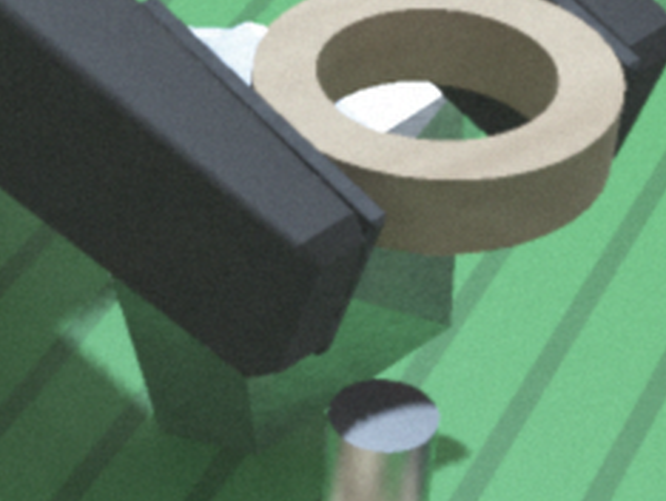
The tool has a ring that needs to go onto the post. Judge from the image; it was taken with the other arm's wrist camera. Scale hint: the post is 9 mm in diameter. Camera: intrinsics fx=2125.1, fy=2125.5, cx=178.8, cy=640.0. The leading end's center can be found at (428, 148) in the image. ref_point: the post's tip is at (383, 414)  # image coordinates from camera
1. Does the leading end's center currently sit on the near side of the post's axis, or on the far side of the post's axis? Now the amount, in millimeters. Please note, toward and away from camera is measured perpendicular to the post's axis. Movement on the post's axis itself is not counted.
far side, 4.3 mm
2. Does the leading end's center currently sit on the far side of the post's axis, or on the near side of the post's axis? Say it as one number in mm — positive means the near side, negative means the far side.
-4.3
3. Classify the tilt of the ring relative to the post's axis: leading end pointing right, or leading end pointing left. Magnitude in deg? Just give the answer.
0 deg
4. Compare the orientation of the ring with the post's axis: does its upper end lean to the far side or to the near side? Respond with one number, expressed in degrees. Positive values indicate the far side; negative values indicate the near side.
0
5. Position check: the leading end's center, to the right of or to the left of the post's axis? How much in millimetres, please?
right, 1.4 mm
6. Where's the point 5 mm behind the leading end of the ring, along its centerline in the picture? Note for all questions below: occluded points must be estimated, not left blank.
(435, 89)
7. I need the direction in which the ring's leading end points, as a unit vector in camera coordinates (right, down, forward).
[-0.01, 0.68, 0.73]
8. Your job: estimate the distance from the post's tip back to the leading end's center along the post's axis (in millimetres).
22.4 mm
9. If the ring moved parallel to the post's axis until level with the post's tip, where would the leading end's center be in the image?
(403, 382)
